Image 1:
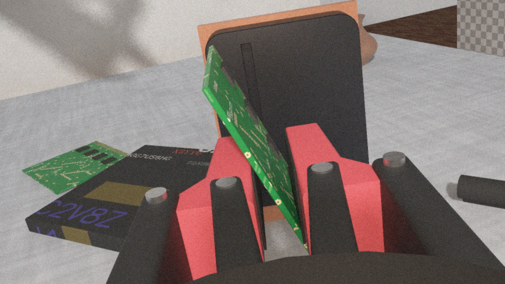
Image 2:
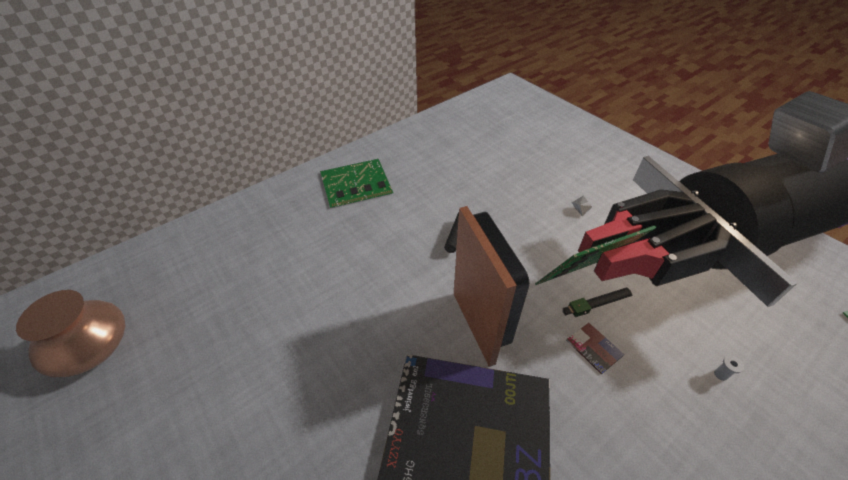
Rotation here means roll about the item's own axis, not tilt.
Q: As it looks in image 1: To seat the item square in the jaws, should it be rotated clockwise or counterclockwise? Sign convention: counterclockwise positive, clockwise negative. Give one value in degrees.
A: -22
